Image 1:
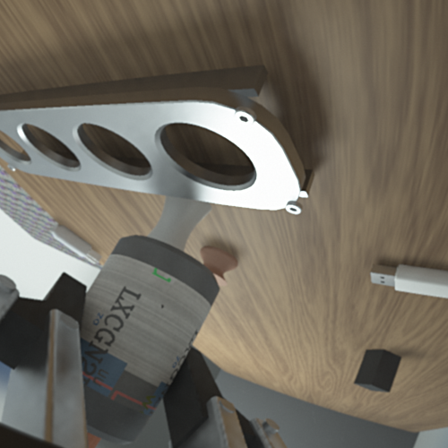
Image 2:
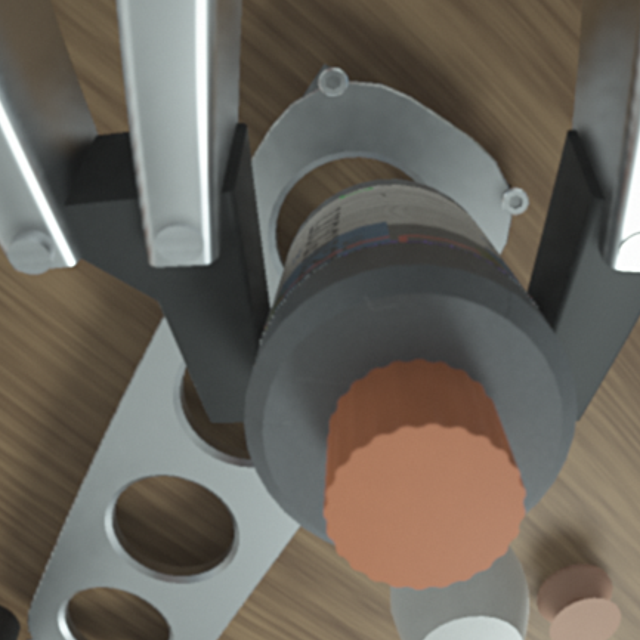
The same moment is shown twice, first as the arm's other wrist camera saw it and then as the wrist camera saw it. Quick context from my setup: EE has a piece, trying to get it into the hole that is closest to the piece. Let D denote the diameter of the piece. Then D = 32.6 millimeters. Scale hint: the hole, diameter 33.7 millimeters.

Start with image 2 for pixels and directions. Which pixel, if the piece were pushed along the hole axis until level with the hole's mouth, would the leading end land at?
(378, 225)
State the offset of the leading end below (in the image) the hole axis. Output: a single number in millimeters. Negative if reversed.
-2.5
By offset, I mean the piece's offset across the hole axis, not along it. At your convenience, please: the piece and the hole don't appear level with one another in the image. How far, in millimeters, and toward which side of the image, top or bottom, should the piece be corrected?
Toward the bottom, 2.5 mm
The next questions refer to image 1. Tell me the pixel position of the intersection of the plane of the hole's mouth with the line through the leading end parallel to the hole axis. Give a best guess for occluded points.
(219, 164)
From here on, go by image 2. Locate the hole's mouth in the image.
(356, 237)
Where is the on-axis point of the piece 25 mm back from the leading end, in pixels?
(398, 334)
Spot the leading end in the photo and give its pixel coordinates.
(389, 277)
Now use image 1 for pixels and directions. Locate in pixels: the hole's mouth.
(204, 159)
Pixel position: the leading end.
(171, 261)
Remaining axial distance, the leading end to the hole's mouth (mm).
35.1 mm
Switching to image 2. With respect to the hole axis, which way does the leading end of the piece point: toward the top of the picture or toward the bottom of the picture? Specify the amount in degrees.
0.8 degrees down
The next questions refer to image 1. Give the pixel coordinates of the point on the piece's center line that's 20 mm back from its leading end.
(137, 321)
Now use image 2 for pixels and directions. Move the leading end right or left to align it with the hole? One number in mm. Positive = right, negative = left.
-4.6
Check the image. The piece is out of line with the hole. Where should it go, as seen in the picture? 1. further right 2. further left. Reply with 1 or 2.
2
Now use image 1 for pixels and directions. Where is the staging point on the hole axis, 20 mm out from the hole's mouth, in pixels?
(178, 211)
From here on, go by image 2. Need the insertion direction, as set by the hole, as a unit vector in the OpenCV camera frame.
[-0.03, -0.56, 0.83]
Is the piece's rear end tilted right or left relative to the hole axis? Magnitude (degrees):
0.9 degrees left
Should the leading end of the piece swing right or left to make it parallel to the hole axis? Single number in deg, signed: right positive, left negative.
-0.9
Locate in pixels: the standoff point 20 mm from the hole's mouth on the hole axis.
(358, 265)
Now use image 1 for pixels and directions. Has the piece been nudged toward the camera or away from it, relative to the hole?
Toward it
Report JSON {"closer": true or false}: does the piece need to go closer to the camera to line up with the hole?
{"closer": false}
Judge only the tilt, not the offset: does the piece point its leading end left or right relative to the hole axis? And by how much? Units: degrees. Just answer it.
0.6 degrees right
